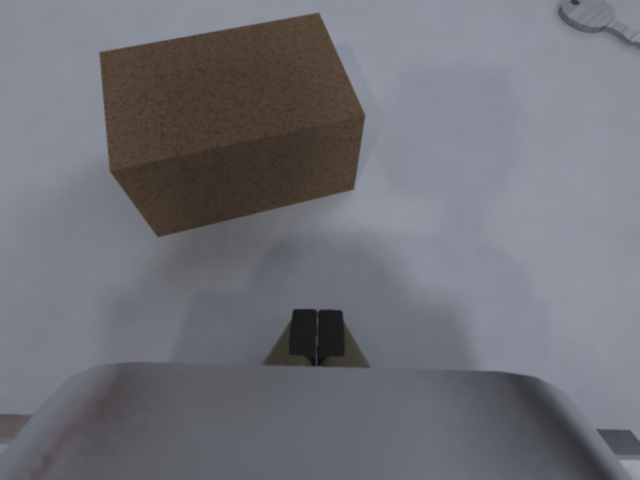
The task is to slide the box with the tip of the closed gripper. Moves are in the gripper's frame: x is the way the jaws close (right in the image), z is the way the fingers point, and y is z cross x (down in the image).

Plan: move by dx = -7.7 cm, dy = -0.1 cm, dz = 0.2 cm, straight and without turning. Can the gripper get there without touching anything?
Yes
